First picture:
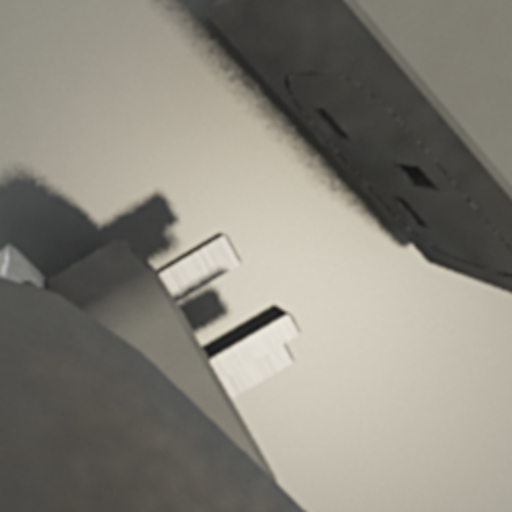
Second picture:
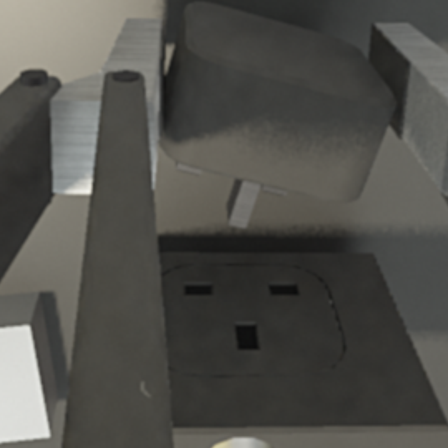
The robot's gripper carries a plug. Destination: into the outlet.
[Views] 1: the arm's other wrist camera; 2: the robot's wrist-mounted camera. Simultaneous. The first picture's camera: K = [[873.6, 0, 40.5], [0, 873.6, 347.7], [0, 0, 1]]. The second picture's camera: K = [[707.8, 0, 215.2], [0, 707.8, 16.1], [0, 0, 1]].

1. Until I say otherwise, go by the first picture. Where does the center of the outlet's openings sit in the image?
(394,172)
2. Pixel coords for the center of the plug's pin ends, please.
(274,307)
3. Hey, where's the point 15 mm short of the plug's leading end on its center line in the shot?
(200,351)
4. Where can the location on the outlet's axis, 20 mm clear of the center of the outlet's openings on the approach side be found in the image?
(305,257)
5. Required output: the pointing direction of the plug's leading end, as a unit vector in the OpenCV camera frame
[0.86, -0.51, -0.09]
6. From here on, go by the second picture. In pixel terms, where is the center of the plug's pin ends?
(232,200)
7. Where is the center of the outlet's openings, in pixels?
(244,313)
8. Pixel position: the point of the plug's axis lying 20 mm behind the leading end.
(258,125)
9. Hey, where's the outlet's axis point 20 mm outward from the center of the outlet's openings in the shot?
(247,241)
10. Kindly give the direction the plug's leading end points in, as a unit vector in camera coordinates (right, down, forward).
[-0.28, 0.92, 0.26]
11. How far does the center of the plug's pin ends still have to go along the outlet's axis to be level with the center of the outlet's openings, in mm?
29.3 mm
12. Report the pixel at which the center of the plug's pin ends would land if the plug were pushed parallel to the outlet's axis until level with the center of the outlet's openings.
(228,306)
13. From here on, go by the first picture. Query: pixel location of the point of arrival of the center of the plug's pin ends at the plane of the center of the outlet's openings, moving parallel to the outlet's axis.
(402,187)
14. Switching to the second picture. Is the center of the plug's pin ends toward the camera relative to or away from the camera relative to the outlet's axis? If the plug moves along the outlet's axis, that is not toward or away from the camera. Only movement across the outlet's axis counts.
Away
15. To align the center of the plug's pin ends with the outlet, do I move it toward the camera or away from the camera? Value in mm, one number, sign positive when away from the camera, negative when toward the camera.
-2.2
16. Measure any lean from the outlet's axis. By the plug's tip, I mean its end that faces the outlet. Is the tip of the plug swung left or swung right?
It's swung left.
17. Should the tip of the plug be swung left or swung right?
It should be swung right.
